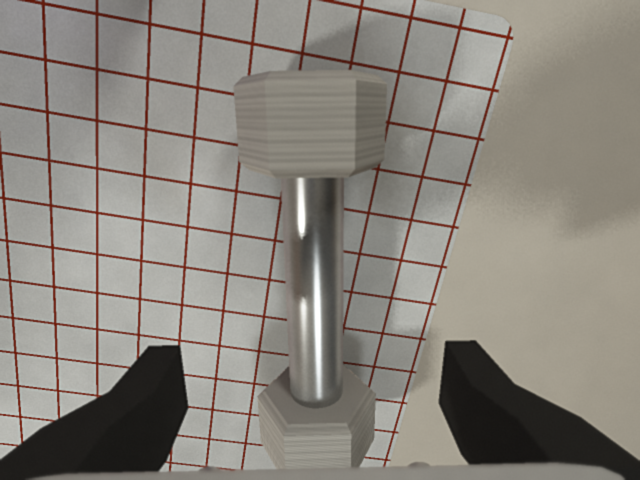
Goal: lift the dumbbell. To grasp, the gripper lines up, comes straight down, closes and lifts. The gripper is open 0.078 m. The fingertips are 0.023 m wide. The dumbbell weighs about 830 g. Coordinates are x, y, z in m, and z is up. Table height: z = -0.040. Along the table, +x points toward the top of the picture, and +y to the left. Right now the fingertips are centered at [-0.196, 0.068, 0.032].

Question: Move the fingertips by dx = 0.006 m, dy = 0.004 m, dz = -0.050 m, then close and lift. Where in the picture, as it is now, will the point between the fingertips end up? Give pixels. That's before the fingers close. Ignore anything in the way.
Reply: [302, 287]

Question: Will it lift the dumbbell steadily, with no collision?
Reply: Yes.
